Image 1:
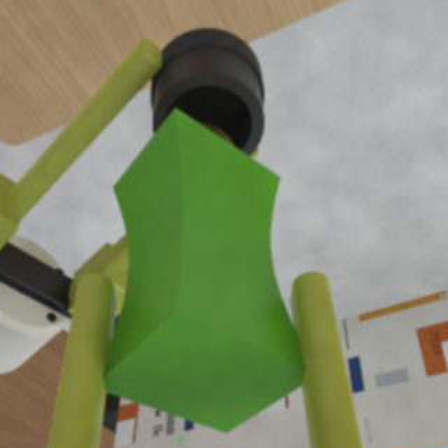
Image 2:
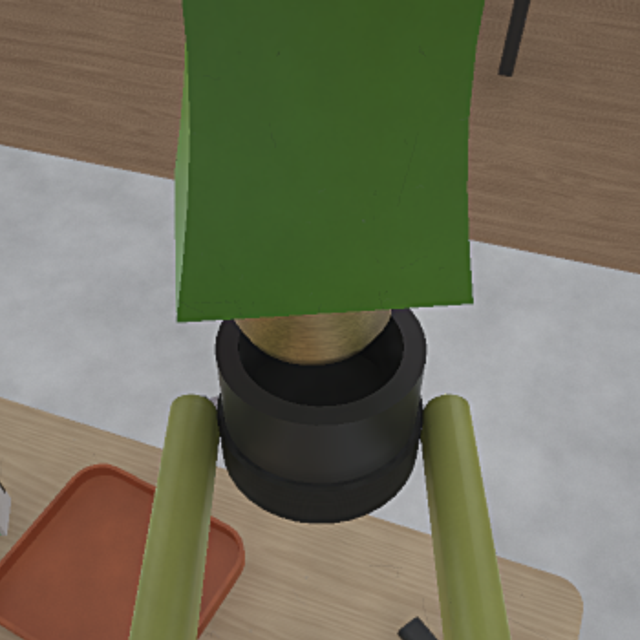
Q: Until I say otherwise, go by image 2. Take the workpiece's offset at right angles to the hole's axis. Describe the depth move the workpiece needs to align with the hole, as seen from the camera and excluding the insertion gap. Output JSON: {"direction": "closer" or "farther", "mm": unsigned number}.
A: {"direction": "farther", "mm": 5}
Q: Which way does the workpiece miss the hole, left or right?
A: left
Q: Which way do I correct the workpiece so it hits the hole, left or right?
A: right
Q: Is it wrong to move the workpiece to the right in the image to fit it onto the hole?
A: No
